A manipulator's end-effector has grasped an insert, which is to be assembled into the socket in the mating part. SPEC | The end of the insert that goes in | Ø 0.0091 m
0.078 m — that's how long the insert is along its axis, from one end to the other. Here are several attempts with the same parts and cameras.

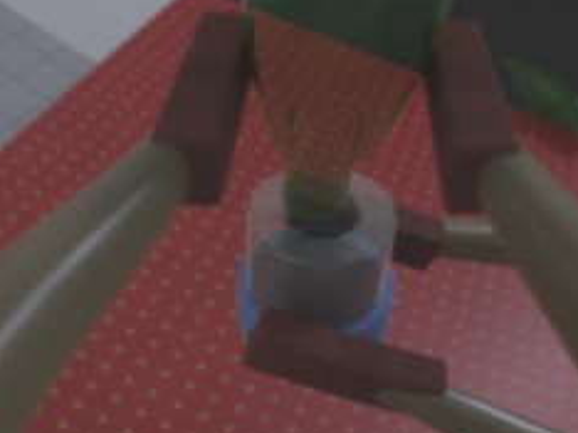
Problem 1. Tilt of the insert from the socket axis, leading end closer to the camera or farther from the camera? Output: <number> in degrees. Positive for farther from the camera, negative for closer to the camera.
+5
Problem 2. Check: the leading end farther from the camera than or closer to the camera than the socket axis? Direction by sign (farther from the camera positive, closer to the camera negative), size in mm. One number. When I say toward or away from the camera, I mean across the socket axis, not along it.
-1
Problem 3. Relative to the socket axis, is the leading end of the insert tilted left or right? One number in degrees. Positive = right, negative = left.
-3
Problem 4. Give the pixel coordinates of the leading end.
[313, 198]
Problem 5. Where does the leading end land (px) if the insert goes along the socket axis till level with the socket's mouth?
[312, 214]
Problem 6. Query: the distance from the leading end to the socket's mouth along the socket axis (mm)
3

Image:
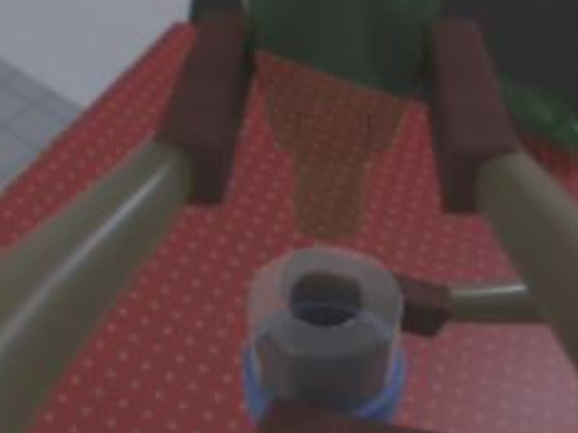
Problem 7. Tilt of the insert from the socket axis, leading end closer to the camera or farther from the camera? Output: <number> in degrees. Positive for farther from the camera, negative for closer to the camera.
-7
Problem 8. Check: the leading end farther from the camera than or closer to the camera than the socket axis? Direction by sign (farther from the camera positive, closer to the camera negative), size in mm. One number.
+4
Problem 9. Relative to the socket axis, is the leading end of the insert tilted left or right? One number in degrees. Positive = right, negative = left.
-2
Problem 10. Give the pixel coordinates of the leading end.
[326, 222]
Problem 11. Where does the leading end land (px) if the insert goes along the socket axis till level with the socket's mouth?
[324, 277]
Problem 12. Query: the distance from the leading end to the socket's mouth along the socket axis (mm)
11

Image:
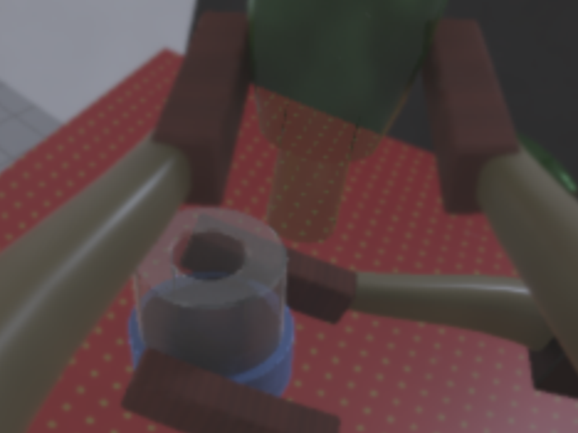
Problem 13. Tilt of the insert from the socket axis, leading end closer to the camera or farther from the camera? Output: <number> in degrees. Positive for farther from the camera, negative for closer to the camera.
-6
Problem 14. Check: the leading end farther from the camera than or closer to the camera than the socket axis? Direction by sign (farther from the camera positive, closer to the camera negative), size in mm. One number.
-1
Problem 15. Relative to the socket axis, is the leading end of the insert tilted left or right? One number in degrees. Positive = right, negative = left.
-7
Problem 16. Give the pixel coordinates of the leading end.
[299, 224]
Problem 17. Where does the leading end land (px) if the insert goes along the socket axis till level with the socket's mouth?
[297, 261]
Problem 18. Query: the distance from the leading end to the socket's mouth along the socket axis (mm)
7

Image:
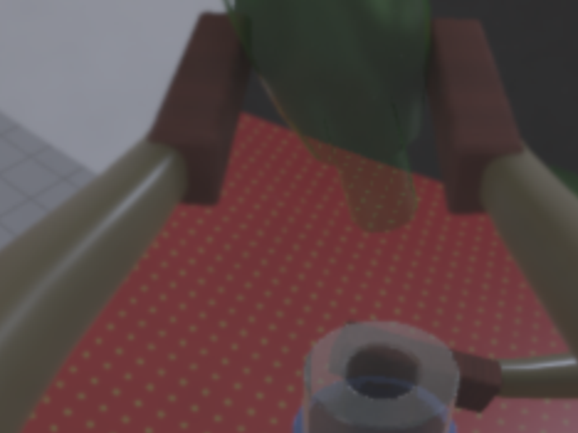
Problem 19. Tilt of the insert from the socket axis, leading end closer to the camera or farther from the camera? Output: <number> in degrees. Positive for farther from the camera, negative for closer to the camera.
+5
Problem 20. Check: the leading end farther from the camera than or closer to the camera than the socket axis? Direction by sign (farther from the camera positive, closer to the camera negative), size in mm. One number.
+11
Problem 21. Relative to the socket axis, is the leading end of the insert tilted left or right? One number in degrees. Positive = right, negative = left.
+14
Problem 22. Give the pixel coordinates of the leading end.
[384, 211]
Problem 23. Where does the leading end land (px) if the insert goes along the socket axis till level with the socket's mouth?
[375, 317]
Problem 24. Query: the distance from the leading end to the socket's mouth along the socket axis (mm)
20

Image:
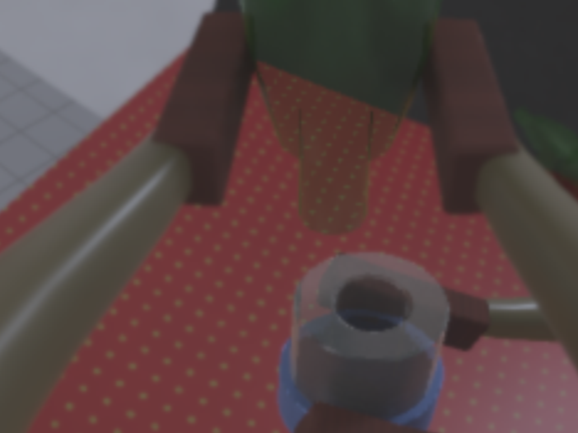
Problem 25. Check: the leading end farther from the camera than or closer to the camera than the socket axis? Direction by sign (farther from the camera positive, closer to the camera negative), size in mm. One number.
+6
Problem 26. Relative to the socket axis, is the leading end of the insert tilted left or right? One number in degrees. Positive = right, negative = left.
+2
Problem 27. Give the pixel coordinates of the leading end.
[332, 214]
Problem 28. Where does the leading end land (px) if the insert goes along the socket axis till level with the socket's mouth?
[327, 267]
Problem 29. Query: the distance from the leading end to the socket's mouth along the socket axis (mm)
10

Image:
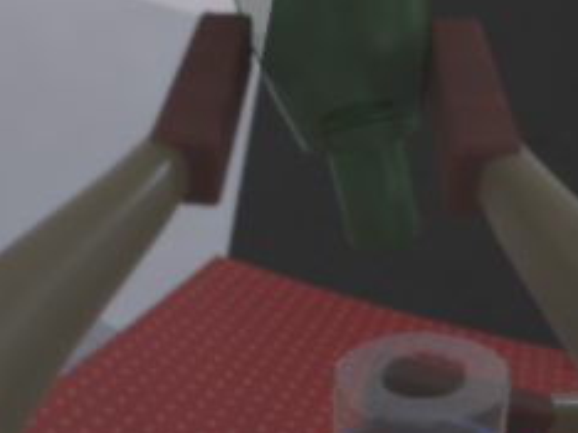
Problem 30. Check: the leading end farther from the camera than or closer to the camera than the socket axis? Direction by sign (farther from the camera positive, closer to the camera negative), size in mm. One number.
+9
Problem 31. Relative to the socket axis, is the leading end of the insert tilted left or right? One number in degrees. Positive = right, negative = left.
+12
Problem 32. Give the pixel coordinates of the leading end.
[384, 234]
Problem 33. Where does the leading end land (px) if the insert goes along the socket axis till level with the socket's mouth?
[382, 338]
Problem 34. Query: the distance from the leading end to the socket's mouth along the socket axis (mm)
15
